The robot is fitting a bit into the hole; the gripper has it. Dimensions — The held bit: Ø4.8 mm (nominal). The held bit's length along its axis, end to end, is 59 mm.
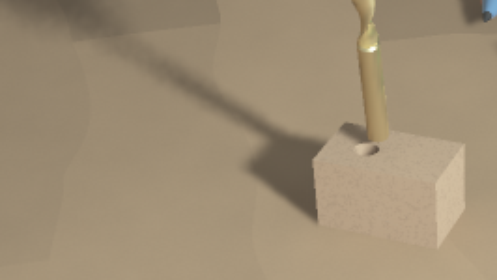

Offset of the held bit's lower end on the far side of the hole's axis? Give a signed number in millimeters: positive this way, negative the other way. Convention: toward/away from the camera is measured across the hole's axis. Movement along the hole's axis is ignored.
0.4
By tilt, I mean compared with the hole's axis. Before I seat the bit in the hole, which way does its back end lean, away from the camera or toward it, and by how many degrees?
Toward the camera, by 14 degrees.
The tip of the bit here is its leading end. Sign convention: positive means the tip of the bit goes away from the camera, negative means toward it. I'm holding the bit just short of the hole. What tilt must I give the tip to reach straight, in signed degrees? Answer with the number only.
-14
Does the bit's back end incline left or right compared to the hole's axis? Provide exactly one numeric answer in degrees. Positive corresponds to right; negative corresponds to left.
-2
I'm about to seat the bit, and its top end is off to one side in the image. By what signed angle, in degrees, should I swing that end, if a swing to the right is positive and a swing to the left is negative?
2°
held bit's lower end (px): [378, 136]
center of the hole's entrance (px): [366, 149]
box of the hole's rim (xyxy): [355, 143, 378, 155]
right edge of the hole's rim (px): [378, 148]
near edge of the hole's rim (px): [367, 155]
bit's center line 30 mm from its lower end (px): [366, 28]
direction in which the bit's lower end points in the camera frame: [0.05, 0.60, 0.80]
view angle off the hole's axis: 59°
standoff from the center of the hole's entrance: 2.9 mm
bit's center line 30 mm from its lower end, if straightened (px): [371, 8]
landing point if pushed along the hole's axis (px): [379, 147]
